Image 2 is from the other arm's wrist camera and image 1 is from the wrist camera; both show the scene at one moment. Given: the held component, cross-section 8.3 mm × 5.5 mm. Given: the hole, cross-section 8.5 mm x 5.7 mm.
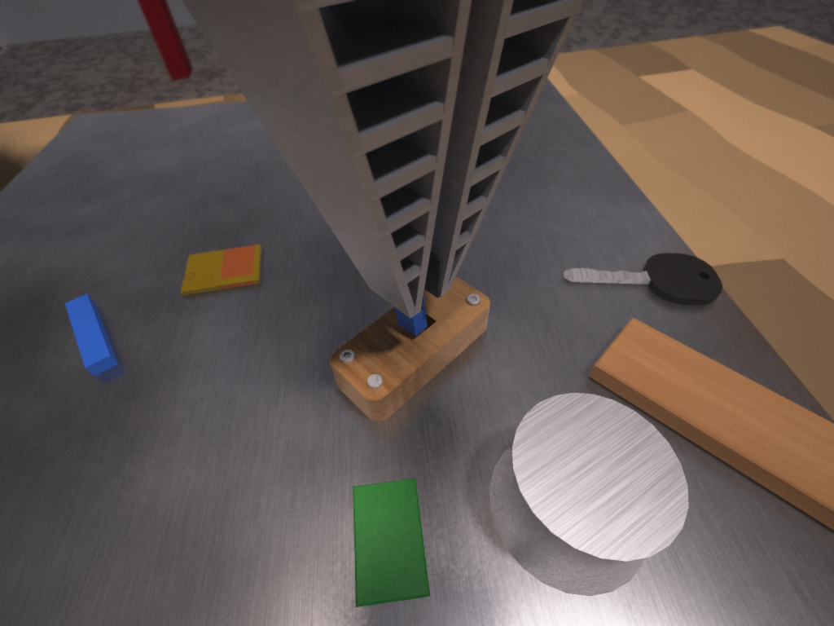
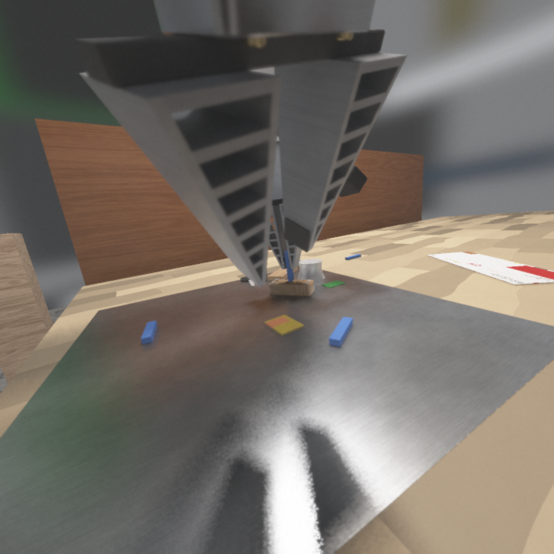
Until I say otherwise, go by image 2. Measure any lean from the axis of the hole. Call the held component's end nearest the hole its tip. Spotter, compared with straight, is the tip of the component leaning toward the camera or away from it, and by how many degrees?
Away from the camera, 5°
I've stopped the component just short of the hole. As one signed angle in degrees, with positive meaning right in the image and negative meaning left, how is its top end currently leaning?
-2°
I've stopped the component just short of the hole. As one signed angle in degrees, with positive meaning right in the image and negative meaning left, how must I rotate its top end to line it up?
2°
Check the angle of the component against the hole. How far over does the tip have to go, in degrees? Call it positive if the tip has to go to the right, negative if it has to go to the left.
-2°
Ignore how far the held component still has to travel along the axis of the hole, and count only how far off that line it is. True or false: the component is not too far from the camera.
True
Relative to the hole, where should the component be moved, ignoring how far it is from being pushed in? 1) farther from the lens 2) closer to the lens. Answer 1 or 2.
1
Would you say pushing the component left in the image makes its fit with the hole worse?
No
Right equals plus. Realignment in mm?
-5 mm
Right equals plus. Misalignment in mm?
5 mm
